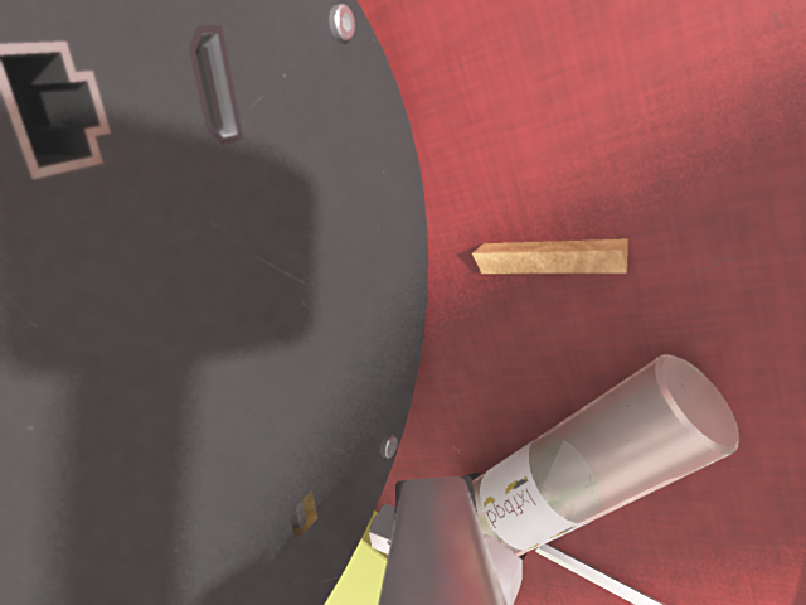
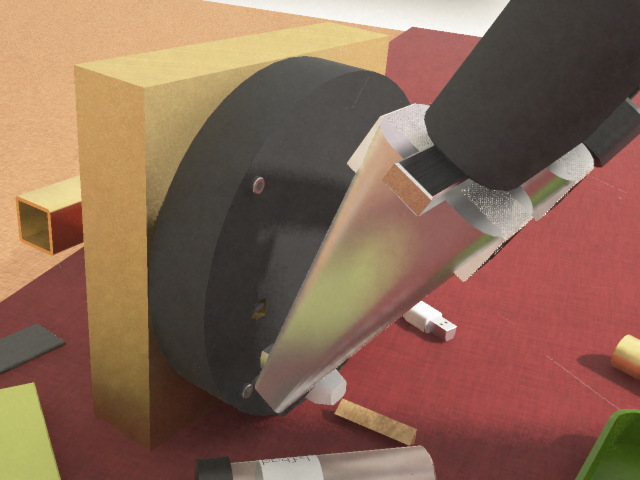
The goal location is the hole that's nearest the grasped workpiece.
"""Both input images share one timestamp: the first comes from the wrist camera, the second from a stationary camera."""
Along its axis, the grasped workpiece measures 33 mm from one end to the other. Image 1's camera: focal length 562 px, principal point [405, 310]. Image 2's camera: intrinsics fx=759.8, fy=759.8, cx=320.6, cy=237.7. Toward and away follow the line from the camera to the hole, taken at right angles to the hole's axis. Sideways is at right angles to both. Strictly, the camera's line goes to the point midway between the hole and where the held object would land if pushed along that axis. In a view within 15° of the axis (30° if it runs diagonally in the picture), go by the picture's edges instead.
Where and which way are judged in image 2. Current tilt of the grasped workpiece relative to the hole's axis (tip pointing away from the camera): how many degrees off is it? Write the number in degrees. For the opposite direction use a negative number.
1
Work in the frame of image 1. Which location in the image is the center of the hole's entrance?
[303, 516]
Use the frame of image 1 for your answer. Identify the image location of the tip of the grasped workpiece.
[378, 526]
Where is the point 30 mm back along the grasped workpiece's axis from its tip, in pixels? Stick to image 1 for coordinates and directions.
[503, 577]
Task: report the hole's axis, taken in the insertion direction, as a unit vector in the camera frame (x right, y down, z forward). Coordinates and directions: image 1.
[-0.87, -0.15, 0.47]
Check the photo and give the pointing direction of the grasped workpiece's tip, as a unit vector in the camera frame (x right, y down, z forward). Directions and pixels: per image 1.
[-0.87, -0.17, 0.46]
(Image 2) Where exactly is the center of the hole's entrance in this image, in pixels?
[259, 309]
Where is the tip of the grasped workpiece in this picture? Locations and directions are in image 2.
[267, 354]
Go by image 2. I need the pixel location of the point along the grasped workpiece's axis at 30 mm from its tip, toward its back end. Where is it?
[332, 389]
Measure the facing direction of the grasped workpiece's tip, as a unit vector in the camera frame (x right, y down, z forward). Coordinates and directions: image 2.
[-0.79, -0.33, 0.52]
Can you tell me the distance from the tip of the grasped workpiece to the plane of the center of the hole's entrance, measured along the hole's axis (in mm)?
11.4 mm
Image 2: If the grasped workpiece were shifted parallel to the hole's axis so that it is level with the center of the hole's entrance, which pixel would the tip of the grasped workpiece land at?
[243, 342]
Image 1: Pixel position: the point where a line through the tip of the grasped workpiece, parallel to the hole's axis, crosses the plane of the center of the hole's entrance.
[337, 510]
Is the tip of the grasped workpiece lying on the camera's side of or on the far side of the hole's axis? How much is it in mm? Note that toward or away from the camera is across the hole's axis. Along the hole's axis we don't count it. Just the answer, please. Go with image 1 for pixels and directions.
Far side, 13.0 mm
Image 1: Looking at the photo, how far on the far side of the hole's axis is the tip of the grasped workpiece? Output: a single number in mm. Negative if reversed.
13.0
